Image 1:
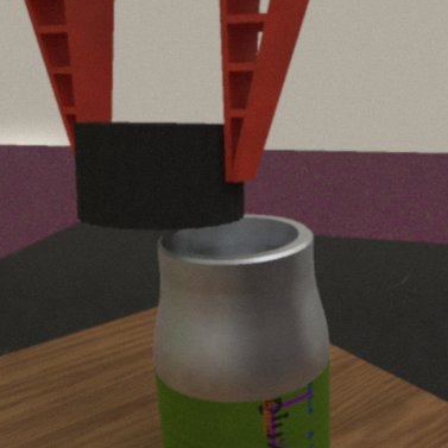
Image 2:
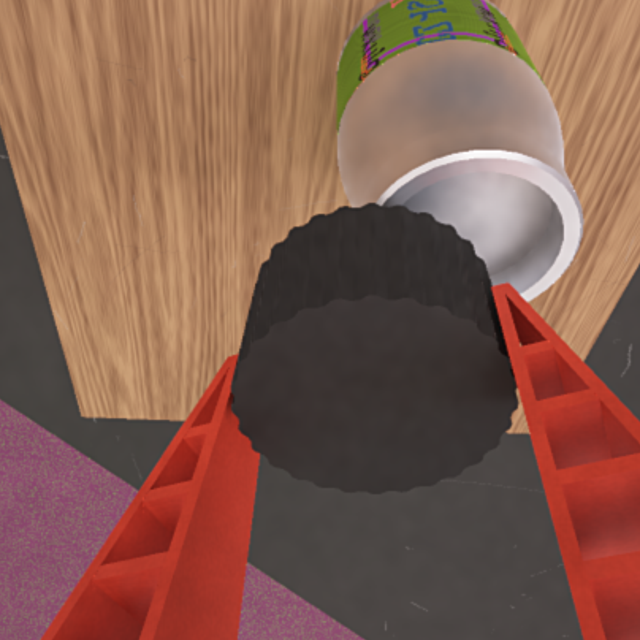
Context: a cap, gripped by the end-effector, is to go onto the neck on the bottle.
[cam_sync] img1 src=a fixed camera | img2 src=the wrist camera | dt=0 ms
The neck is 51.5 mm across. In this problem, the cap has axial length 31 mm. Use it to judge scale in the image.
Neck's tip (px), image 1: (235, 234)
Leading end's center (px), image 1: (162, 215)
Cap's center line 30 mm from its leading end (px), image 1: (161, 126)
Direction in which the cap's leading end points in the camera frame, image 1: [-0.02, 0.98, 0.20]
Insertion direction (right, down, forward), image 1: [0.04, 0.95, 0.31]
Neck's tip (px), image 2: (471, 247)
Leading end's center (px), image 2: (373, 305)
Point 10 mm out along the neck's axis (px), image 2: (479, 278)
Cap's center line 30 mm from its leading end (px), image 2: (374, 404)
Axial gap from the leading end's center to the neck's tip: 6 mm
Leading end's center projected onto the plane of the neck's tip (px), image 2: (372, 288)
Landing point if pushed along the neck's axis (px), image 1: (164, 231)

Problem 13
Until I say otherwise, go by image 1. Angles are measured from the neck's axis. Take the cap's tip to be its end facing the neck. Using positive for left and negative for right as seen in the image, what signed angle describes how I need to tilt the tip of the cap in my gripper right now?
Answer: -4°

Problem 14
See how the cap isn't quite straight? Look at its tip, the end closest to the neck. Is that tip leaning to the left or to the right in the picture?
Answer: Left

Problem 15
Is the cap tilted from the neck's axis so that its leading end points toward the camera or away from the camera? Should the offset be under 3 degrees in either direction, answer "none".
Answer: Toward

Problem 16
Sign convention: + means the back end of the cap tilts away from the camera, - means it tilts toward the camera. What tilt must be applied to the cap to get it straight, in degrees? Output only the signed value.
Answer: -6

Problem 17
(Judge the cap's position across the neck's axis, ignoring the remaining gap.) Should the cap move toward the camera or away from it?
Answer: toward

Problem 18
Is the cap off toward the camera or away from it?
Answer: away

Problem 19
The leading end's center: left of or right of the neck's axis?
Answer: Left

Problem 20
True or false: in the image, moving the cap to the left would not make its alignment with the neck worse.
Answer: False

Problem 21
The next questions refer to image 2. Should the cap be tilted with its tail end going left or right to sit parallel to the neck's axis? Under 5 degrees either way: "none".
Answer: none
